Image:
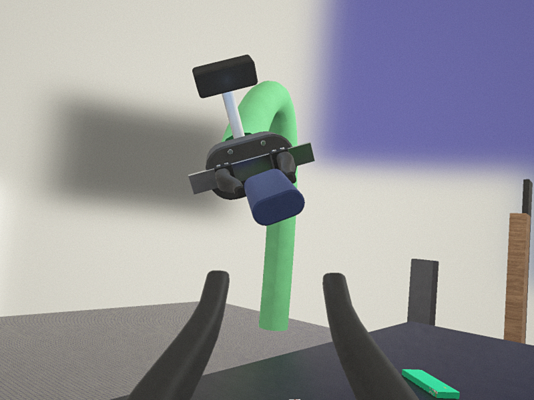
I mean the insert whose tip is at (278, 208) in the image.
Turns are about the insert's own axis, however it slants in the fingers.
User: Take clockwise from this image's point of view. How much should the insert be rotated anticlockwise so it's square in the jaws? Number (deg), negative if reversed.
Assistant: -5

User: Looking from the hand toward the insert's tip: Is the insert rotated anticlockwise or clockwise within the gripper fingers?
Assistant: clockwise

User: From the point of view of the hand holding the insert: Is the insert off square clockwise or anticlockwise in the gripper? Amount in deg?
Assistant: 5° clockwise

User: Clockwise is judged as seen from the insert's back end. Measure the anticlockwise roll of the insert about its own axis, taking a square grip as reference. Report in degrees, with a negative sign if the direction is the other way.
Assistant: -5
